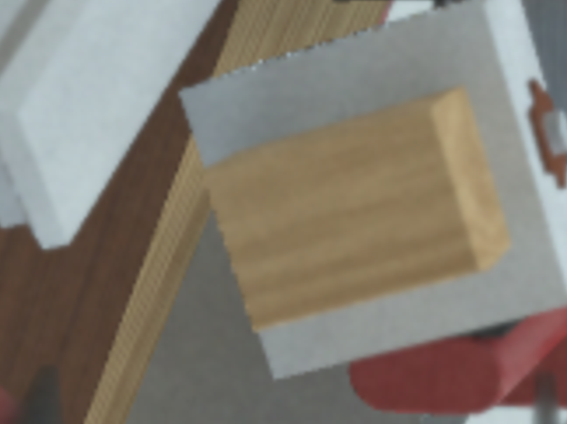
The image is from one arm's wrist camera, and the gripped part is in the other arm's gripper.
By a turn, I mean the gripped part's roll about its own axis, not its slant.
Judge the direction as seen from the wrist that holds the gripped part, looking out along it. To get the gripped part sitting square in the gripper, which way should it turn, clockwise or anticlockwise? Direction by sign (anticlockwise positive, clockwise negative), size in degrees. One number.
15

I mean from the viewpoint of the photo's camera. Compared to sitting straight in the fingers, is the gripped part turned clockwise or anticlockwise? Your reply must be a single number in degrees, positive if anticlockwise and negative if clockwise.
15

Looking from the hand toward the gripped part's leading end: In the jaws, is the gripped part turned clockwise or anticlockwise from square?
Clockwise
